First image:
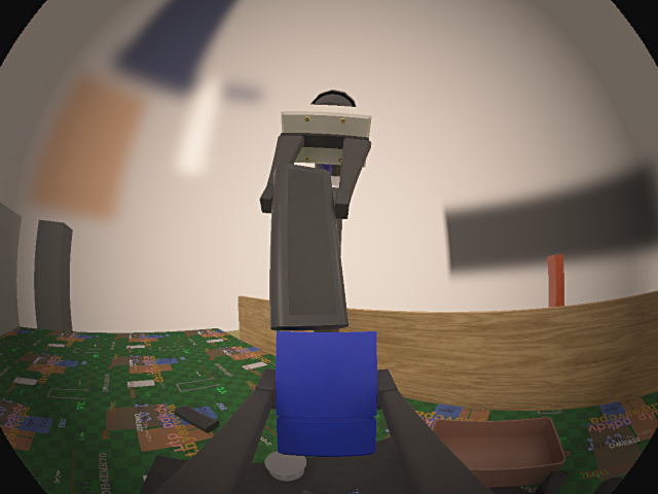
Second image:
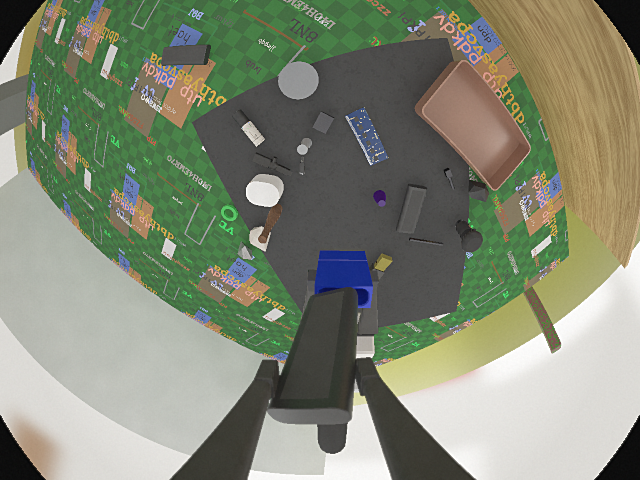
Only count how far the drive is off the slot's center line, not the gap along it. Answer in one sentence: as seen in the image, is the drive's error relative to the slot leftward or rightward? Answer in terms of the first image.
Its error is leftward.
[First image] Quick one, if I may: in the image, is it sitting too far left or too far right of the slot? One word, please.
left
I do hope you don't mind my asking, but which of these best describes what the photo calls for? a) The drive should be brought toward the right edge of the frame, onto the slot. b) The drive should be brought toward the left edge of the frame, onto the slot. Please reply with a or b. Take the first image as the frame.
a
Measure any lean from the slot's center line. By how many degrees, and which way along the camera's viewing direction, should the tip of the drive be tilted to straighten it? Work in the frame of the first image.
6° away from the camera
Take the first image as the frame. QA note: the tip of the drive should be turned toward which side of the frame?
Left
